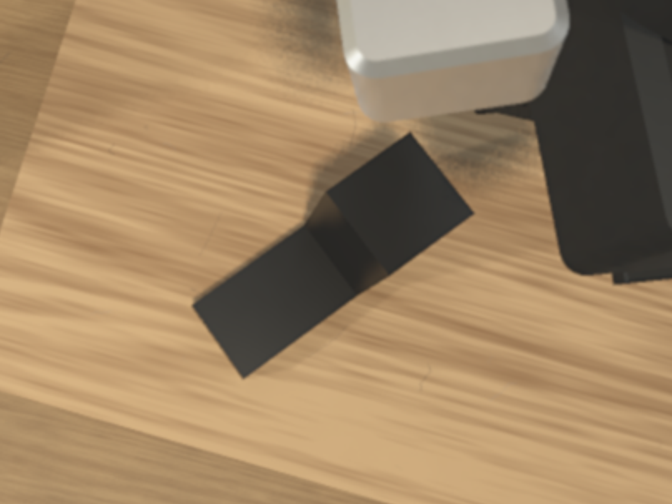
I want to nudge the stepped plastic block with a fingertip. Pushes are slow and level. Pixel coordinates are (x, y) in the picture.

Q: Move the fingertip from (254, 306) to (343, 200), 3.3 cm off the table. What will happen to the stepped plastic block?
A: It slides, and turns clockwise by about 30° (seen from above).
